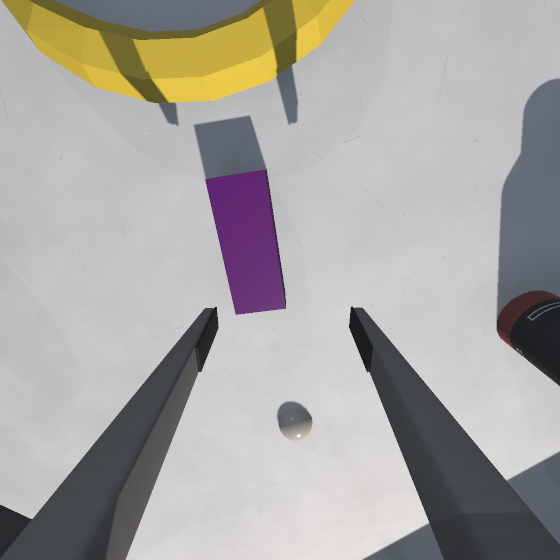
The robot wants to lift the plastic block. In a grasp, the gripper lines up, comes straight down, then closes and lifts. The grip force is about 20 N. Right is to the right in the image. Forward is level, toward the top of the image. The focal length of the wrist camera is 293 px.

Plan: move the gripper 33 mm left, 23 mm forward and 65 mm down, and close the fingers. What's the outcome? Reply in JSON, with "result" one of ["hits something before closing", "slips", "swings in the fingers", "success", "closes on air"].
{"result": "success"}

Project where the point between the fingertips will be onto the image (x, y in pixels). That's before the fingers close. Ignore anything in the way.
(233, 238)

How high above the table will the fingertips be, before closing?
10 mm

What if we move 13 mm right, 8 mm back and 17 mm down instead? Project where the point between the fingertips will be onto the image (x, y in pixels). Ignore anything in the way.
(307, 315)

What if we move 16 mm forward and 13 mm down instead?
(283, 275)

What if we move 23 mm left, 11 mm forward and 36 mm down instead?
(244, 270)

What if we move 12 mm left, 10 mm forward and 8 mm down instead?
(260, 291)

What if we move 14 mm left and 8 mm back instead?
(255, 331)

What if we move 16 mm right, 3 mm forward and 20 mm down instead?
(312, 294)

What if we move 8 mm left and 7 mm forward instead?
(265, 304)

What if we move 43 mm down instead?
(283, 282)
